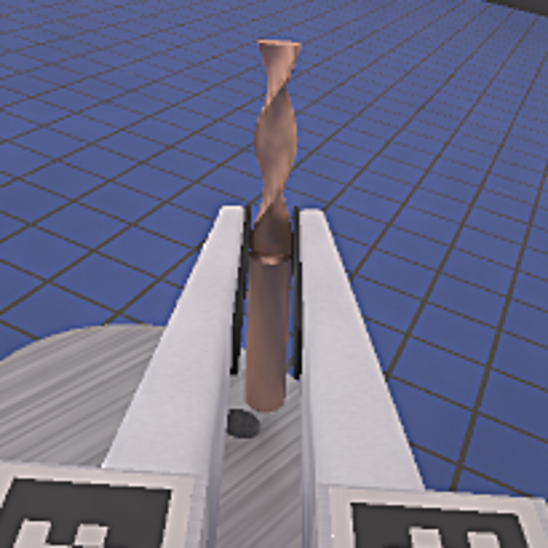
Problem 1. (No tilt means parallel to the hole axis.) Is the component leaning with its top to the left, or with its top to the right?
Top to the left
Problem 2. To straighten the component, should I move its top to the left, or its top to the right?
Top to the right
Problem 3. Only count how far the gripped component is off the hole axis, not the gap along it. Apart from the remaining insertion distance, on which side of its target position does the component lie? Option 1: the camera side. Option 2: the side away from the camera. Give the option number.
2
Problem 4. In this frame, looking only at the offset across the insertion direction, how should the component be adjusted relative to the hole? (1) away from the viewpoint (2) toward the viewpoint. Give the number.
2
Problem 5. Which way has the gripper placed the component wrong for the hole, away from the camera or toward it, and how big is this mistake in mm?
Away from the camera, 4 mm.
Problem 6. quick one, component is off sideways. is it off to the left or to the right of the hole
to the right
